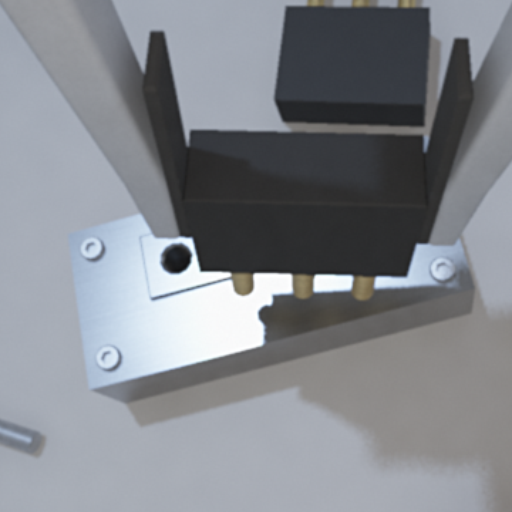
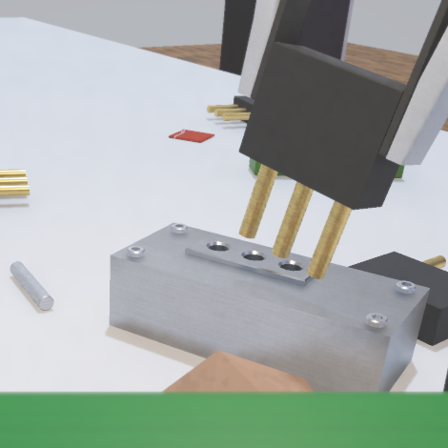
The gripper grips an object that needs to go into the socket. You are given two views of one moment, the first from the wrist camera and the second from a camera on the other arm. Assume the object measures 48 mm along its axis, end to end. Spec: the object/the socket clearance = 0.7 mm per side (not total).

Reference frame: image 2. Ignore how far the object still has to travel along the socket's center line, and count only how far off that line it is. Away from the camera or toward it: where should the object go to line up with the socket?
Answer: Away from it
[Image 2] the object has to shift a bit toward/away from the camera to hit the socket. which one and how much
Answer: away, 20.9 mm
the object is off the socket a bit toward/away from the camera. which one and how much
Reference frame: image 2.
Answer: toward, 20.9 mm
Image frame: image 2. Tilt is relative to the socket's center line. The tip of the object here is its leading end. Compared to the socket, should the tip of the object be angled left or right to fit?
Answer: Right.
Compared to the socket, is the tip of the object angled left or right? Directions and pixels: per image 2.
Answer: Left.
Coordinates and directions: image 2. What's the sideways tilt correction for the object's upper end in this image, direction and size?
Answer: Left, 12°
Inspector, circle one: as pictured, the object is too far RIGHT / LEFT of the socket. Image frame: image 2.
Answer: Right
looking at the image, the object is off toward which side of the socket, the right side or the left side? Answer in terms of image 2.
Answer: the right side
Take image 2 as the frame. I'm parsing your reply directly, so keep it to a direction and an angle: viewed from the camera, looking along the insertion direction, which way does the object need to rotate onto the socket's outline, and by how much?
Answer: counterclockwise 14°
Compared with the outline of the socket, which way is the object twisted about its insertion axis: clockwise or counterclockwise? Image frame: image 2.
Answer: It's twisted clockwise.
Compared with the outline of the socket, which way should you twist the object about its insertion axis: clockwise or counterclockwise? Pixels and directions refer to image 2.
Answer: Twist it counterclockwise.
